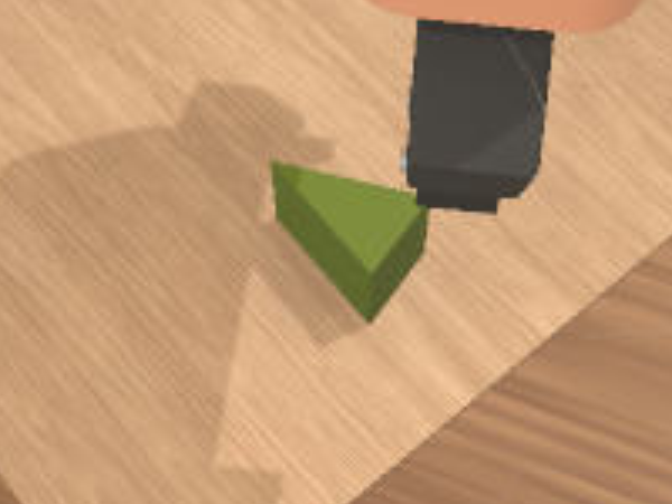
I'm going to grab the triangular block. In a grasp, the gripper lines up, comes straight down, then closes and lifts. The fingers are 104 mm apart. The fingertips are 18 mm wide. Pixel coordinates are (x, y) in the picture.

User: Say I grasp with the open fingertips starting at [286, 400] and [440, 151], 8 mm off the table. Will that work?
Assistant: Yes
